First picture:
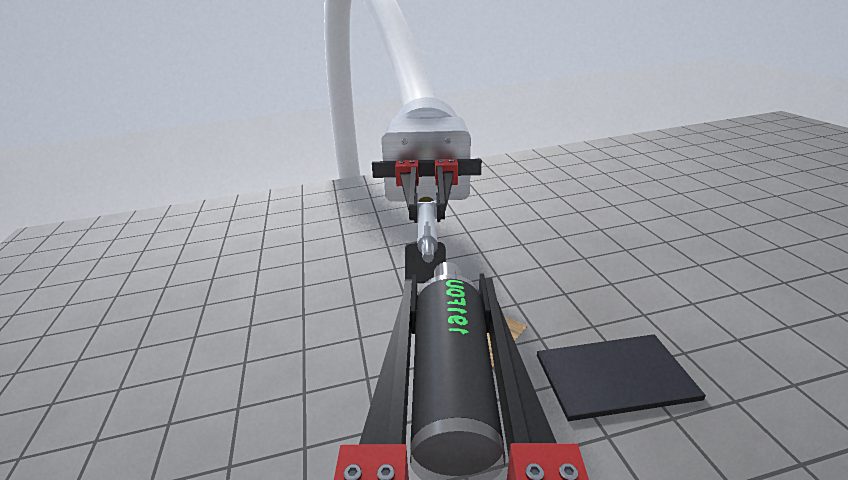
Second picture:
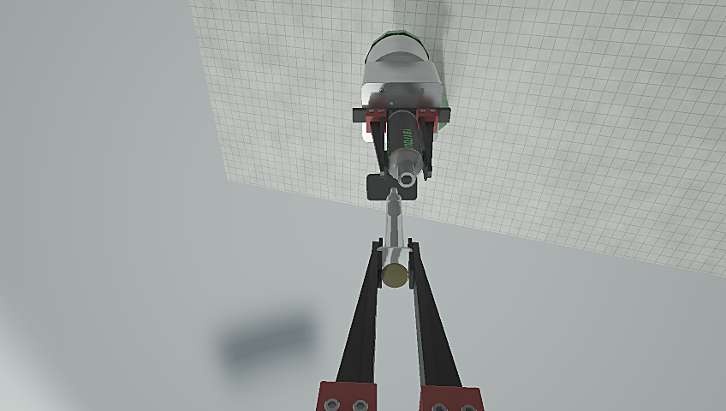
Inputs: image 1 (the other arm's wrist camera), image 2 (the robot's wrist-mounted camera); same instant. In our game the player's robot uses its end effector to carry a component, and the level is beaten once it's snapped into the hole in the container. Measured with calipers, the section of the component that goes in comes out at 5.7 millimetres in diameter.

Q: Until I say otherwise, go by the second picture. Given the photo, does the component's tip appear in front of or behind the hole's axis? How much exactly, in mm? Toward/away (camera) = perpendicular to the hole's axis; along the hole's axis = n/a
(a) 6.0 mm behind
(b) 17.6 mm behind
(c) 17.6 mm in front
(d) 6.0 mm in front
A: a
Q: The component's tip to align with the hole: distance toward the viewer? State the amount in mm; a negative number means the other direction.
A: 6.0
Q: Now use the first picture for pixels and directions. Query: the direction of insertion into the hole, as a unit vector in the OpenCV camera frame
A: [-0.01, 0.51, -0.86]
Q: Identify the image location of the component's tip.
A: [428, 257]
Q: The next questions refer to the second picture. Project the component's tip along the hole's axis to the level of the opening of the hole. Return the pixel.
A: [393, 188]
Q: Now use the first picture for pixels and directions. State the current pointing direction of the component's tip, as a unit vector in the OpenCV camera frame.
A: [0.00, 0.29, -0.96]
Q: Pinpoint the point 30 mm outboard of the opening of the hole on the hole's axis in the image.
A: [445, 238]
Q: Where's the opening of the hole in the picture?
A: [447, 273]
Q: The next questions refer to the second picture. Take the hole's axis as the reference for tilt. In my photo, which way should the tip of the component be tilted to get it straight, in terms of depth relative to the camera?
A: Toward the camera
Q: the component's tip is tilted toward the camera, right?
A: no
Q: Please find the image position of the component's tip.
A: [393, 190]
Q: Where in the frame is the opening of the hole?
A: [406, 179]
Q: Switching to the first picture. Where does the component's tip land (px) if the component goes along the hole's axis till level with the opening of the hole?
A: [428, 260]
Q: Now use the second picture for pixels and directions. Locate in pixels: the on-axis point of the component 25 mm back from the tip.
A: [394, 204]
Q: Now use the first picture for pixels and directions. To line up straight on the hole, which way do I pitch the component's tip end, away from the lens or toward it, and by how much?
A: Away from the lens, 14°
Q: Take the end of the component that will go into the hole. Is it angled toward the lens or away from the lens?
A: Toward the lens
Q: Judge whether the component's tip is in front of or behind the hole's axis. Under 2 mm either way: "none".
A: In front
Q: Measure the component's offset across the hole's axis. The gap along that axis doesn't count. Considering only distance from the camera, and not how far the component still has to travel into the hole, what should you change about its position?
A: Move it farther from the camera
